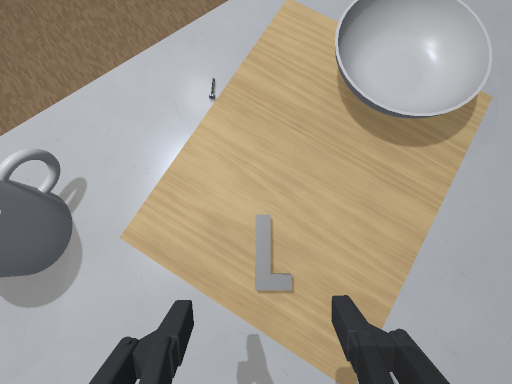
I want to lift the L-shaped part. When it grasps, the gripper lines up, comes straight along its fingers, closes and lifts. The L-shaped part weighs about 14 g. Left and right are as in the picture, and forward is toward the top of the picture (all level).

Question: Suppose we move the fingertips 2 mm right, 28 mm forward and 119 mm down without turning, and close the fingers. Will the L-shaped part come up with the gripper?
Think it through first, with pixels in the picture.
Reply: Open fingertips: (225, 257) and (301, 254)
Their height above the table: 10 mm
Way in: clear.
The fingers overlap it by 5 mm from their tips.
Width at the pads: 14 mm
Once gripped, the pads press on it head-on.
Weight: about 14 g
Center of mass: (266, 257)
The pads can hold that.
Answer: Yes
